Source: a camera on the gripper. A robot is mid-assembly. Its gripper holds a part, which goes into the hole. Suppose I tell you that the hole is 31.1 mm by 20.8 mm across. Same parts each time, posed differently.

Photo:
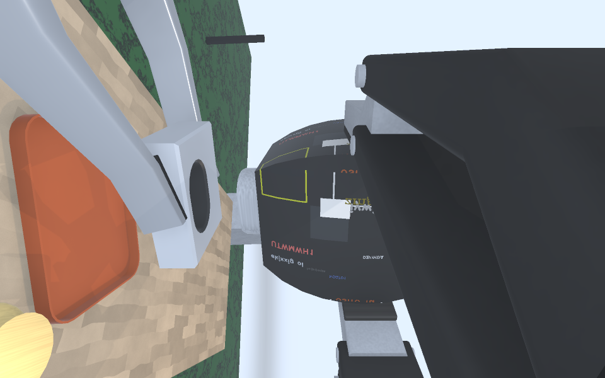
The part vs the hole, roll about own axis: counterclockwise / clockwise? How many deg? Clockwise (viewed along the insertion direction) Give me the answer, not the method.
2.7° counterclockwise
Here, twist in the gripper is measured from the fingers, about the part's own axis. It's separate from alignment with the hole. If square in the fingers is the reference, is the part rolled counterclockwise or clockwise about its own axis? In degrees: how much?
0.1° counterclockwise
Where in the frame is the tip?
(244, 201)
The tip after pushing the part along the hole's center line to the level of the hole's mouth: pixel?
(194, 201)
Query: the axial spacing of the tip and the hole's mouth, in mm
21

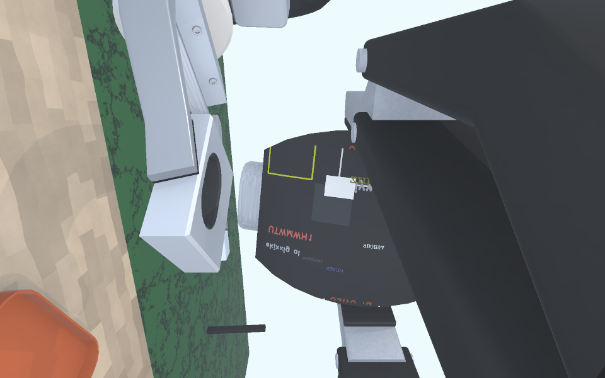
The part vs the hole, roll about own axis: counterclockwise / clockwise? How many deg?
38.7° counterclockwise
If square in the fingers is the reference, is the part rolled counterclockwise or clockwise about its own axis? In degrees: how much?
17.4° clockwise
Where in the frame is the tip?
(244, 194)
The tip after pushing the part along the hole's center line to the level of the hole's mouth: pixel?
(211, 194)
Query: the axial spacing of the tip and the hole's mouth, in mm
14

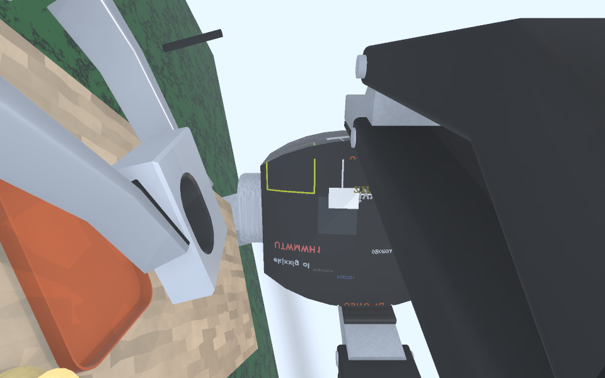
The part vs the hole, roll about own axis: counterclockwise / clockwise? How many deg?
11.2° clockwise
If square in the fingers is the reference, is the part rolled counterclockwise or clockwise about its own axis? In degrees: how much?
11.2° clockwise
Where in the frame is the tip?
(242, 207)
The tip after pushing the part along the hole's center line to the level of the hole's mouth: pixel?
(203, 216)
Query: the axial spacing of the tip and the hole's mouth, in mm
16

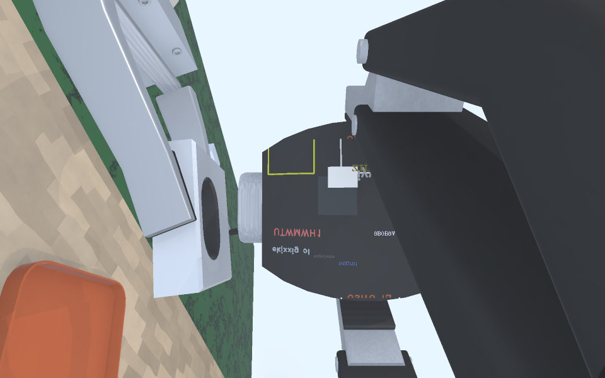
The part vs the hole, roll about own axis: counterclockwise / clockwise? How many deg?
9.5° counterclockwise
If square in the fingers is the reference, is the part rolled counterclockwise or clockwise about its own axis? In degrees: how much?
27.2° clockwise
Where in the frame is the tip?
(242, 207)
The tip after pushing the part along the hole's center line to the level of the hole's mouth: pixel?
(210, 211)
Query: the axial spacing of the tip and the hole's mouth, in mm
13

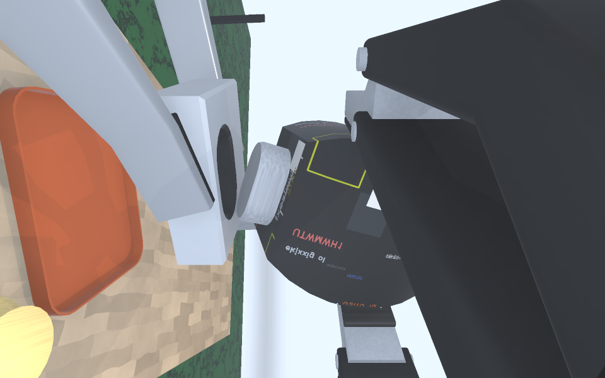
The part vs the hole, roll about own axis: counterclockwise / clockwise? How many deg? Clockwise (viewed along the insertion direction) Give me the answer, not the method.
8.5° clockwise
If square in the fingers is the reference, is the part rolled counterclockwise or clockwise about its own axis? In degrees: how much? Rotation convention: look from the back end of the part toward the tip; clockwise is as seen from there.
5.5° clockwise
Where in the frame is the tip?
(248, 180)
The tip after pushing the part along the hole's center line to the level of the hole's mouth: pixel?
(227, 180)
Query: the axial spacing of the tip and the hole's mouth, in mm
7

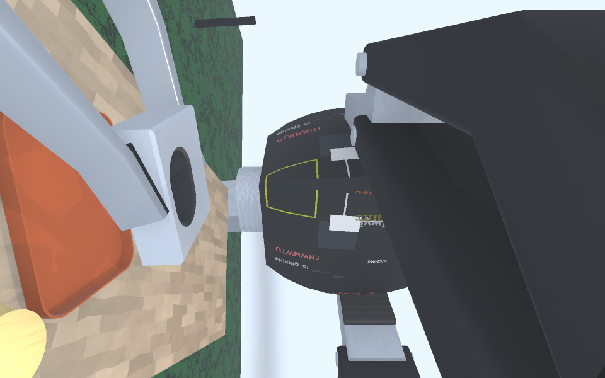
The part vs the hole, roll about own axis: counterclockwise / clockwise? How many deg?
13.2° counterclockwise
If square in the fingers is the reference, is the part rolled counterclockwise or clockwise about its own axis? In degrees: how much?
13.2° counterclockwise
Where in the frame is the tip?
(241, 200)
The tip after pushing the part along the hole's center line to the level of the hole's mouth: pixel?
(180, 201)
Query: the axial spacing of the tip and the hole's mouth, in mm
24

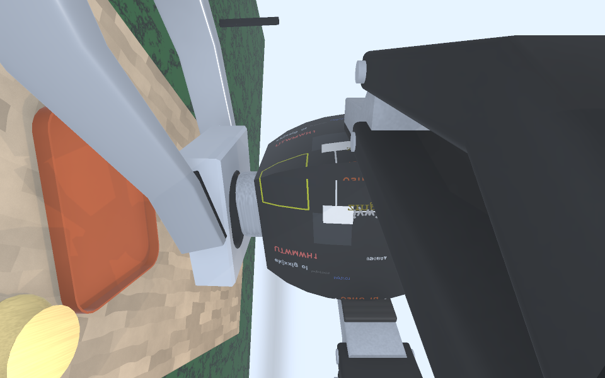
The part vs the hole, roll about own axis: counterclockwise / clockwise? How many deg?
4.9° counterclockwise
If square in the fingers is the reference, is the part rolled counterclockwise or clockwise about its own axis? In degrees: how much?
4.9° counterclockwise
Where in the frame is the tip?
(243, 204)
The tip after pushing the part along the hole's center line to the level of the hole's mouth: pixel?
(237, 204)
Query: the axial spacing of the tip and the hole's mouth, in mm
2

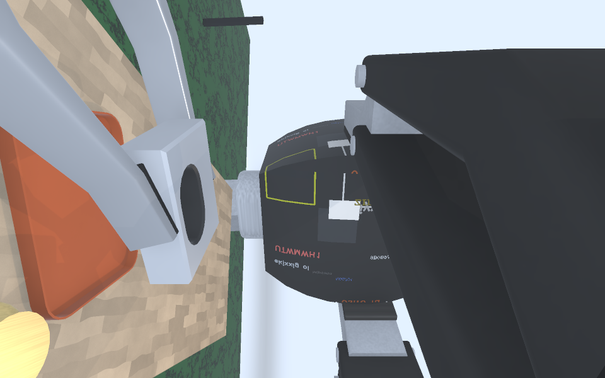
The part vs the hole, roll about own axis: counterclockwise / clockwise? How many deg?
0.0°
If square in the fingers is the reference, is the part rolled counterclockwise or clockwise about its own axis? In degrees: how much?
0.0°
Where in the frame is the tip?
(242, 205)
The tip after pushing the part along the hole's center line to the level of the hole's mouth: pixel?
(194, 205)
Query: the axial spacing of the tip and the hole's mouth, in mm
19
